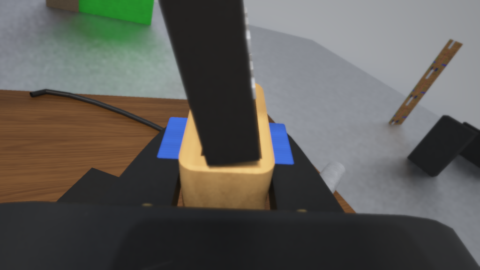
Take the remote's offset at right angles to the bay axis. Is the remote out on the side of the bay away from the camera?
No
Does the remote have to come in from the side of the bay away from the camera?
No
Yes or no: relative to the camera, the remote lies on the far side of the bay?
No
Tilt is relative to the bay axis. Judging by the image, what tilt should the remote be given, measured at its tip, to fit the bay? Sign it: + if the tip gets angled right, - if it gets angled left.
-12°
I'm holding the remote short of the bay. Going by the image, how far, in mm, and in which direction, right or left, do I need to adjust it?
1 mm, left
